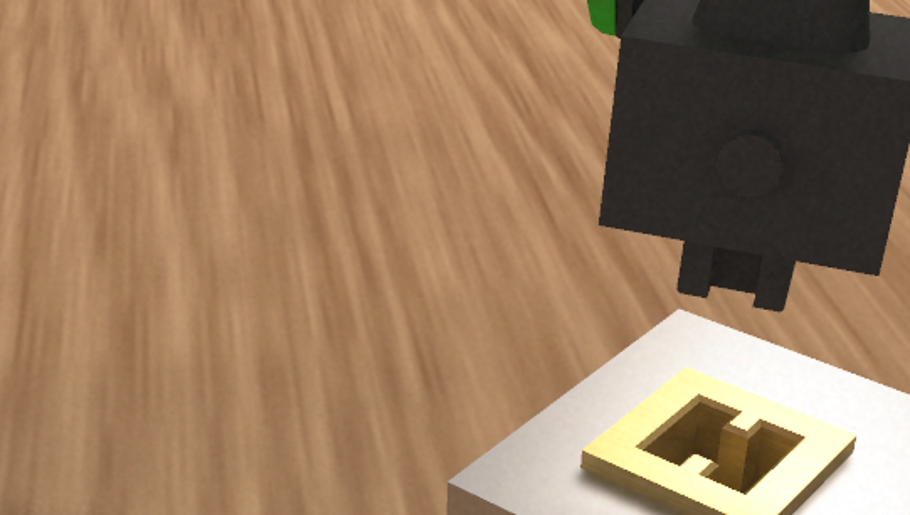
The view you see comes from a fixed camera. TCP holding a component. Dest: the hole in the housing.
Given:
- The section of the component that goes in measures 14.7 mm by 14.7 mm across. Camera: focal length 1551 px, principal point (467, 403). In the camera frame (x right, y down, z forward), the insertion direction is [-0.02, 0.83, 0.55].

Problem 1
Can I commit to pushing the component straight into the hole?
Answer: Not yet. Turn the component 21° clockwise, as seen from its upper end. Shift the component 1.0 mm right and 4.3 mm toward the camera. Then slide it straight in.
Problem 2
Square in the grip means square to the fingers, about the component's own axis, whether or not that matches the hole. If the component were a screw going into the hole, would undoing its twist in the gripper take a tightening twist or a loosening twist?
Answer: It would take a tightening twist of 16 degrees.
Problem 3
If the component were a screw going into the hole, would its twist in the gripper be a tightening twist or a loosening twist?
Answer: It would be a loosening twist of 16 degrees.
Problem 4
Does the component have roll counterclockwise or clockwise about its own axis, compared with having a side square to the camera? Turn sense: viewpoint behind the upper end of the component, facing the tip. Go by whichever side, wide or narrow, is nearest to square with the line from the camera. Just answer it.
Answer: clockwise
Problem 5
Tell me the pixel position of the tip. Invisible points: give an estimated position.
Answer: (736, 280)
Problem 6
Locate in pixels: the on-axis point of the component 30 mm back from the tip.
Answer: (772, 74)
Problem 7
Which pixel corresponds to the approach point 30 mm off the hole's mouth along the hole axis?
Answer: (746, 259)
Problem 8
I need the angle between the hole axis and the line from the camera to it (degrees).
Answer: 56°
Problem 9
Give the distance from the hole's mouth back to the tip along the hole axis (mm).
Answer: 24.4 mm
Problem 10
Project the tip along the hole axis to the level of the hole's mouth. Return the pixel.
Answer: (716, 424)
